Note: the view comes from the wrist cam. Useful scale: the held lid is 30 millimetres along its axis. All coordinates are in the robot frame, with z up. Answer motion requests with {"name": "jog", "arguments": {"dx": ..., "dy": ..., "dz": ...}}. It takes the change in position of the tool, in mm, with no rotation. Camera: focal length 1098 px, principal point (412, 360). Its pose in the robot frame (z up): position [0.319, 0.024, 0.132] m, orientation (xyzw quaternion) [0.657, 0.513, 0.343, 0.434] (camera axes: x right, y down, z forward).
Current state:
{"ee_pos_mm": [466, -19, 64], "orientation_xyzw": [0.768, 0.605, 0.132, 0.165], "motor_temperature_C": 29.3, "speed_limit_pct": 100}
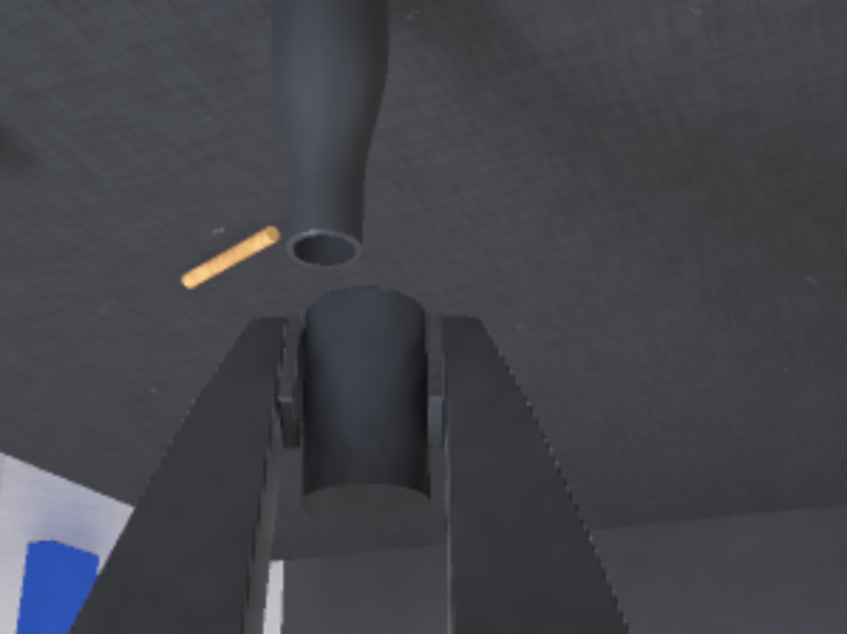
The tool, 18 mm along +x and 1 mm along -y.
{"name": "jog", "arguments": {"dx": 18, "dy": -1, "dz": 0}}
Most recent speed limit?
100%
